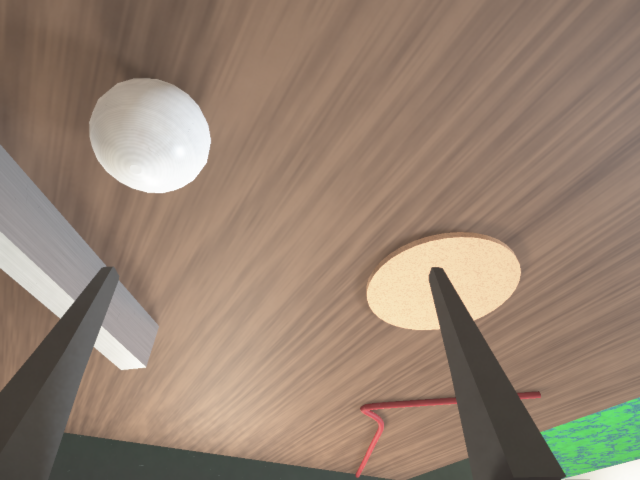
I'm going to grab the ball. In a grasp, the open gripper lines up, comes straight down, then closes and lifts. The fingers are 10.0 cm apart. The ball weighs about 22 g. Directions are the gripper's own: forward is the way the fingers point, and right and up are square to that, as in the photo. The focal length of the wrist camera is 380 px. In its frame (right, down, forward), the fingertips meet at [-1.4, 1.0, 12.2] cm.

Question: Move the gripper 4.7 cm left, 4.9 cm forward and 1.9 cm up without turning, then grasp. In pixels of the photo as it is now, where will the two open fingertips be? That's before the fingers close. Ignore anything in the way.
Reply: [14, 134] and [287, 138]

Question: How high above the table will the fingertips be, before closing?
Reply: 2.3 cm

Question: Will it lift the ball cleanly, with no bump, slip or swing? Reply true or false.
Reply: true
